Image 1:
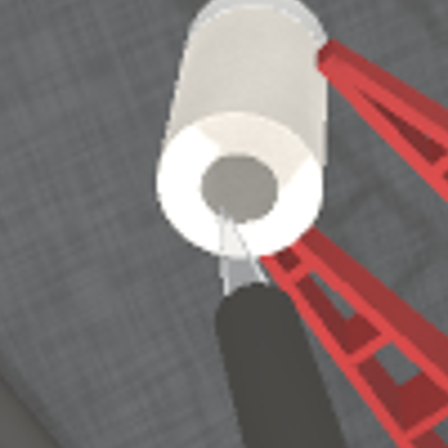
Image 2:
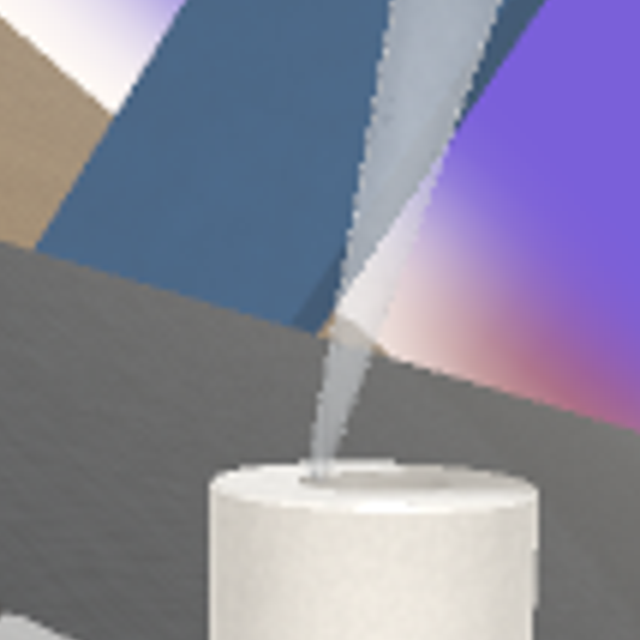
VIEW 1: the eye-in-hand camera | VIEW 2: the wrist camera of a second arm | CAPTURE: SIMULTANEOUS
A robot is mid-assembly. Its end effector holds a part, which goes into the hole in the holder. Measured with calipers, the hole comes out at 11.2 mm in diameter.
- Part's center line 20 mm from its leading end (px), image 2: [394, 188]
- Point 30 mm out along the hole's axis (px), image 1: [222, 312]
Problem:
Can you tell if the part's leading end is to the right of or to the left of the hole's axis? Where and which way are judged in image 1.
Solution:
Left
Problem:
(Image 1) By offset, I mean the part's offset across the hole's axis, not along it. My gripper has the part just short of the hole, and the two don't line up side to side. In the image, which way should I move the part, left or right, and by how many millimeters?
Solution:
Right, 2 mm
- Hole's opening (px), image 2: [375, 482]
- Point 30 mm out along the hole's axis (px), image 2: [387, 23]
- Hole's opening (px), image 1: [239, 189]
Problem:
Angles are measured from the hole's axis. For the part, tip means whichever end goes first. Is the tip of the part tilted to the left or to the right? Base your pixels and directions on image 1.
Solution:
The tip is tilted to the left.
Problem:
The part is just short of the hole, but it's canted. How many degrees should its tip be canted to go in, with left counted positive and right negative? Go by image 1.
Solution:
-10°
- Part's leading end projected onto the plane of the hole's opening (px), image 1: [222, 210]
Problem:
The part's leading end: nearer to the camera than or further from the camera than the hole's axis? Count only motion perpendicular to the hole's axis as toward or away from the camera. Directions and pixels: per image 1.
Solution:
Further
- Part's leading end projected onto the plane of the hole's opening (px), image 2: [315, 482]
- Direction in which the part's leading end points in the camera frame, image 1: [-0.17, -0.53, 0.83]
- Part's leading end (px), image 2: [316, 477]
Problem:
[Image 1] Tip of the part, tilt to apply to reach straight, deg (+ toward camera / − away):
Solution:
10°
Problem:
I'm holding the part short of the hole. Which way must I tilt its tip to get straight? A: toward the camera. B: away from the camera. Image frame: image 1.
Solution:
A
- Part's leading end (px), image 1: [222, 211]
